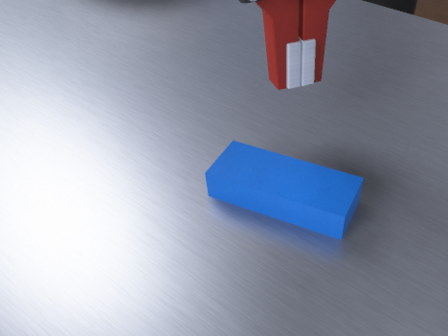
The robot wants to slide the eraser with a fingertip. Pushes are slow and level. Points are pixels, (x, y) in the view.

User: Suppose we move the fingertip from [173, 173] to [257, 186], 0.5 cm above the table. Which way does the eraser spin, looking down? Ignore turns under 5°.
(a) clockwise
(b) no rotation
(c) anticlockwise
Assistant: b
